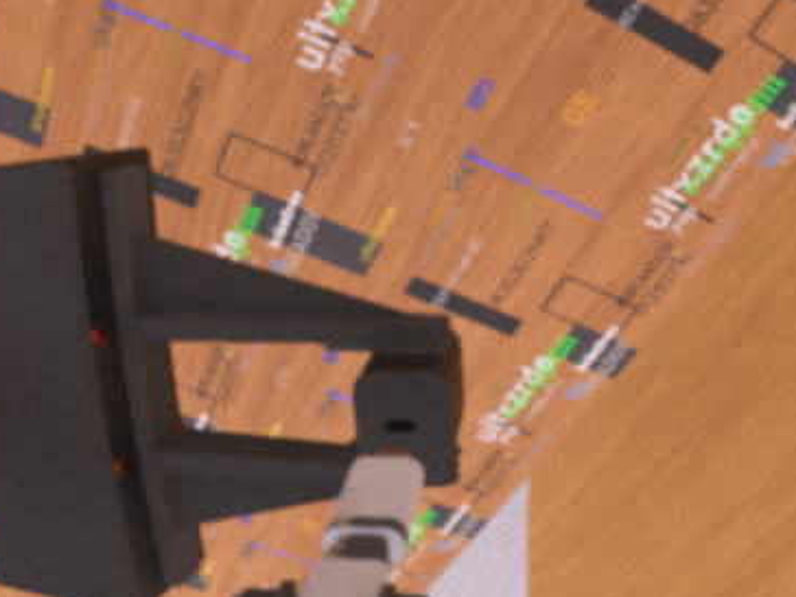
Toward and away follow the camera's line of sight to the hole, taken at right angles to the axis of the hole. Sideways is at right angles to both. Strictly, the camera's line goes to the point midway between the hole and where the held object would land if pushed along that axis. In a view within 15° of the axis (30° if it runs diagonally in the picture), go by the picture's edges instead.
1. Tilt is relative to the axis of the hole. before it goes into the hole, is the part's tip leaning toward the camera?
yes
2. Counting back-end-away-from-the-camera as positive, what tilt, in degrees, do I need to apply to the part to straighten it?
-3.9 degrees
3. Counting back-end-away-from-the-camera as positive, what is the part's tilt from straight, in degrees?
3.9 degrees
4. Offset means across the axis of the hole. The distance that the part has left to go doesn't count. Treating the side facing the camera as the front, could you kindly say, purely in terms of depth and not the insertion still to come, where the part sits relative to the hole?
Behind it
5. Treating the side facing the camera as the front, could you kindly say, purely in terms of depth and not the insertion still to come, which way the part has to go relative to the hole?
Toward the front
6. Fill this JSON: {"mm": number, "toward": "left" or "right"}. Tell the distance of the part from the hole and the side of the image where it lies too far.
{"mm": 0.8, "toward": "right"}
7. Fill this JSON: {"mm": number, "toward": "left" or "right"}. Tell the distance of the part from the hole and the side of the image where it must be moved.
{"mm": 0.8, "toward": "left"}
